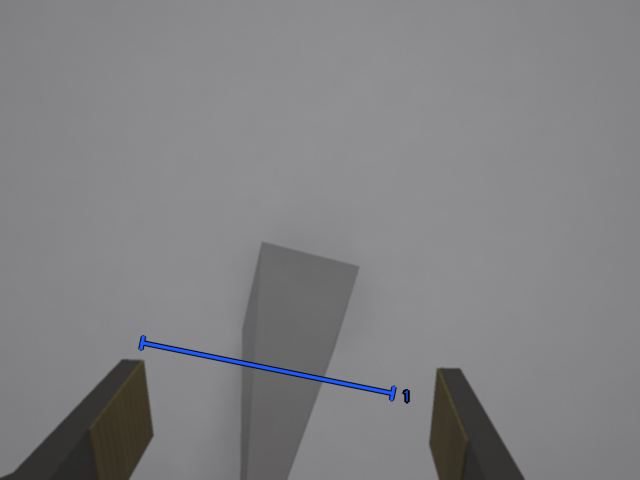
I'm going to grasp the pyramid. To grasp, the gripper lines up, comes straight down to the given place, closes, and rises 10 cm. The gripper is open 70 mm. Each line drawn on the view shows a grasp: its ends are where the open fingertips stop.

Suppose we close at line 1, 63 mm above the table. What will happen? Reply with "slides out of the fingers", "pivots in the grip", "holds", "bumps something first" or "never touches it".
holds
